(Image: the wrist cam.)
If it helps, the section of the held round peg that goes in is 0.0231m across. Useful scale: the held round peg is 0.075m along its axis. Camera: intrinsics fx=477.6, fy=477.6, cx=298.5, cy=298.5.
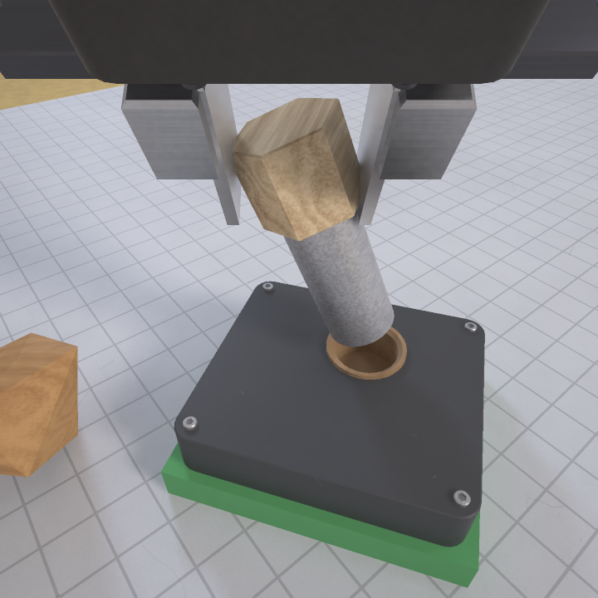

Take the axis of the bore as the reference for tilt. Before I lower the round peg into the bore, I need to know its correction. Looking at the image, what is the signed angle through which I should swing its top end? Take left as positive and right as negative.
-20°
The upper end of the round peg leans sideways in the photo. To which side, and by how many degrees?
Left, 20°
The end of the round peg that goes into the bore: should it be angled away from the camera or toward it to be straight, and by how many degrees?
Toward the camera, 5°
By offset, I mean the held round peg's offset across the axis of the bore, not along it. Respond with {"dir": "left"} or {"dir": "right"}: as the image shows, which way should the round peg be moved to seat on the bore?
{"dir": "right"}
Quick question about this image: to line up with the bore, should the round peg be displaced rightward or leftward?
It should be displaced rightward.
